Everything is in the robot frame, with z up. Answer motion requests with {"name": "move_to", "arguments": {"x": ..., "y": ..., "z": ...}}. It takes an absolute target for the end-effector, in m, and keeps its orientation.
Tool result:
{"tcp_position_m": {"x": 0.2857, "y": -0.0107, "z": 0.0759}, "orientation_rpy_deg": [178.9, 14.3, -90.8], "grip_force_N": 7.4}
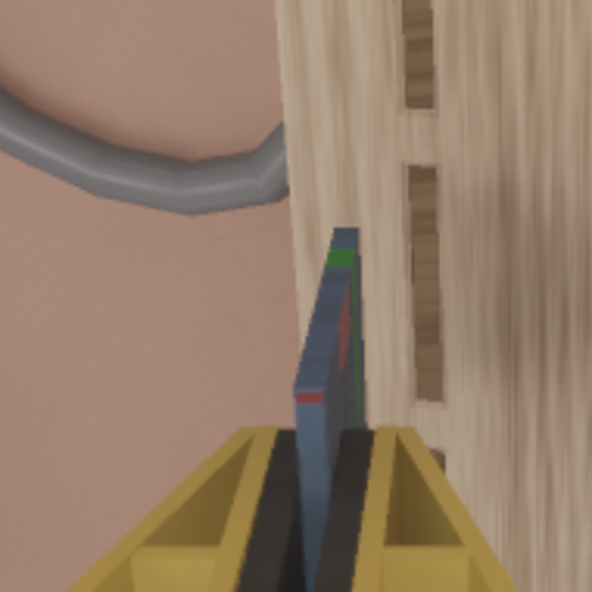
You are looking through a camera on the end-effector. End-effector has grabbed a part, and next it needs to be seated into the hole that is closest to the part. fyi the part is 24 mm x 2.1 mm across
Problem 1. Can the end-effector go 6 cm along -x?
{"name": "move_to", "arguments": {"x": 0.2257, "y": -0.0107, "z": 0.0759}}
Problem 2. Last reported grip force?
7.4 N
